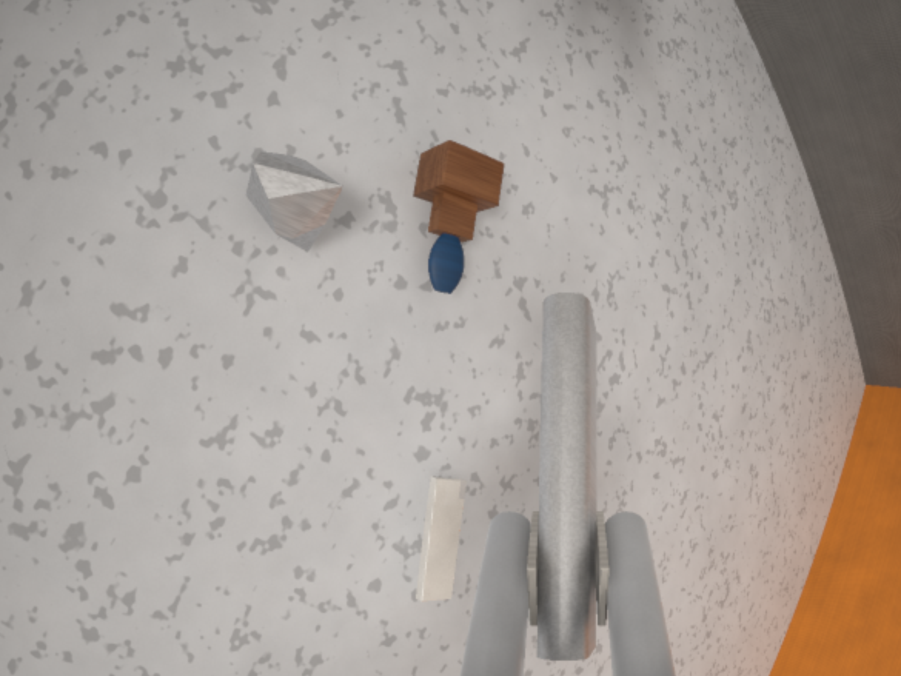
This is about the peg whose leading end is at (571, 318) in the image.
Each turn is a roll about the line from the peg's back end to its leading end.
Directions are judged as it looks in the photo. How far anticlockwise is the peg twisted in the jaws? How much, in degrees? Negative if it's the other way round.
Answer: 7
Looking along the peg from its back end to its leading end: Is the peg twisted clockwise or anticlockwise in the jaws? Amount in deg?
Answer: Anticlockwise, 7 degrees
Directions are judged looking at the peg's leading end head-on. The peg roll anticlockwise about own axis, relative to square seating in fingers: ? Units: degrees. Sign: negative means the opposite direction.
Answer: -7
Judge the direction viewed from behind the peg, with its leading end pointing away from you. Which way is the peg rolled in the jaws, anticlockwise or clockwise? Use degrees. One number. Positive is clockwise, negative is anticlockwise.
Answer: -7
